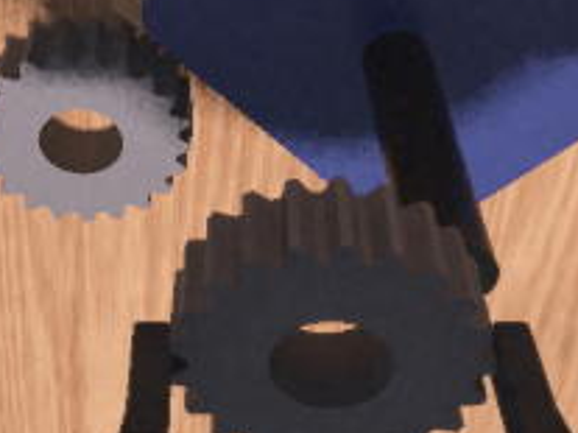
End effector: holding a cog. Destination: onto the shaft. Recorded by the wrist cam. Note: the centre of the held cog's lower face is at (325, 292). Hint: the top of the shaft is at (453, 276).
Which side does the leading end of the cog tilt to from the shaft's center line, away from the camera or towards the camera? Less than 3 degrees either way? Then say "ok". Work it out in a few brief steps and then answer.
If it were straight, the cog would be seen about 51° from end-on
It's seen about 50° from end-on
Its rear end leans 51 - 50 = 1° towards the camera, so its leading end points away from the camera
Answer: ok
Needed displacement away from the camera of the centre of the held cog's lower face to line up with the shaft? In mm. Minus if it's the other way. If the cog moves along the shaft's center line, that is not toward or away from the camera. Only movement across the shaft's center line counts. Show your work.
Leading end at (325, 292), shaft at (453, 276)
Gap along the axis ≈ 2.8 mm
Pushed straight on, it lands at (323, 274)
Its miss has a component of 21.0 px towards the camera
Scale that way ≈ 4.93 px/mm
Offset = 21.0 / 4.93 = 4.3 mm
Answer: +4.3
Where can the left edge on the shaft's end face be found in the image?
(408, 283)
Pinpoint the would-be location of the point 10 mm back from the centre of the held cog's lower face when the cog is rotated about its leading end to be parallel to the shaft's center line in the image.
(333, 358)
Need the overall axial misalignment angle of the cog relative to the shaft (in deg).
3
